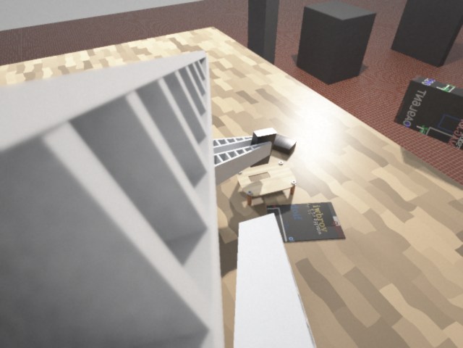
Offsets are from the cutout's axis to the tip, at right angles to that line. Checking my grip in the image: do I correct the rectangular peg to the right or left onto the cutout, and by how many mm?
Right, 2.9 mm
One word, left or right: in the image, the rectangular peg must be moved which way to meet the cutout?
right
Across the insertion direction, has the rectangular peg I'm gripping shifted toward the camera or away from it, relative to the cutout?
It has shifted away from the camera.
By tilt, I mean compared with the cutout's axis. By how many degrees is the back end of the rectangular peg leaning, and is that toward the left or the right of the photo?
8°, toward the right.
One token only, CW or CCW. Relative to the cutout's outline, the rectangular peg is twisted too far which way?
CCW
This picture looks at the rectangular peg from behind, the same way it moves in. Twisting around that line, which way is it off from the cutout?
Counterclockwise.
